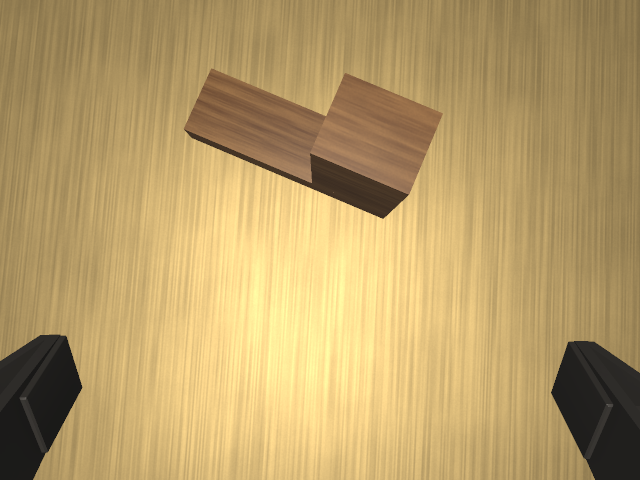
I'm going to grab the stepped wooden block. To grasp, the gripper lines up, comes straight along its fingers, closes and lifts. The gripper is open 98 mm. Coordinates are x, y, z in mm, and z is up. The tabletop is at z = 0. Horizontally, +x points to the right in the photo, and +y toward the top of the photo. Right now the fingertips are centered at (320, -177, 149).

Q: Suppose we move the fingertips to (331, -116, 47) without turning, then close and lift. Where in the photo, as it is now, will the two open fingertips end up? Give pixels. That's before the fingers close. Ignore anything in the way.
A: (225, 168) and (463, 171)

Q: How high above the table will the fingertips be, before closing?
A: 47 mm

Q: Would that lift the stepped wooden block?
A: Yes.

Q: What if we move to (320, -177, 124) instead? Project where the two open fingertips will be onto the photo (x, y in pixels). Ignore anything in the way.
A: (122, 345) and (512, 350)

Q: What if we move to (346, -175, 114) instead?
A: (231, 332) and (593, 337)
